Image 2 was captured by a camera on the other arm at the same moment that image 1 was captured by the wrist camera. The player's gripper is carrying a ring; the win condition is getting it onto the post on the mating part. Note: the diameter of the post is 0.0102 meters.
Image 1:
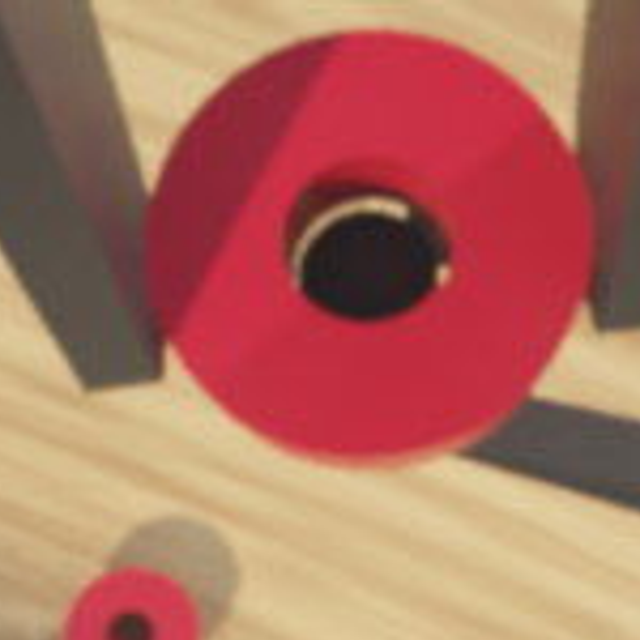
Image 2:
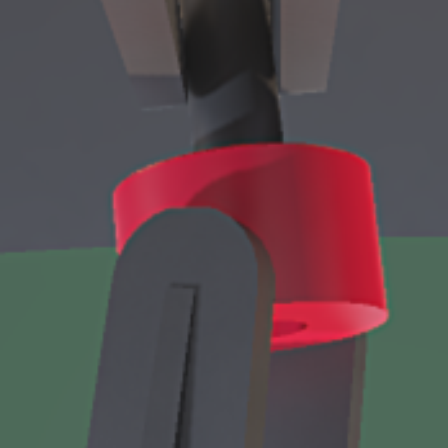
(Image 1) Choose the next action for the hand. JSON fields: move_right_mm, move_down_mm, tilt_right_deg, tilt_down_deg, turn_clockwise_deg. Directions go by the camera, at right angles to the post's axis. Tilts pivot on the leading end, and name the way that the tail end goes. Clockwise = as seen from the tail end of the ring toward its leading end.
{"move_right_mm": -0.3, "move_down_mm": 0.0, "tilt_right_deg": 0, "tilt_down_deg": 0, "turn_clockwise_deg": 0}
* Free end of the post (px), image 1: [367, 276]
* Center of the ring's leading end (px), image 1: [371, 276]
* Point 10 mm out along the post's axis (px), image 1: [365, 256]
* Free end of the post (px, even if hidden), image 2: [242, 182]
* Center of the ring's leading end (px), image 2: [241, 183]
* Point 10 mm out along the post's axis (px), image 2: [251, 269]
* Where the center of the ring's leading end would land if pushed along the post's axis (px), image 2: [241, 182]
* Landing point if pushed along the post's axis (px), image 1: [371, 276]
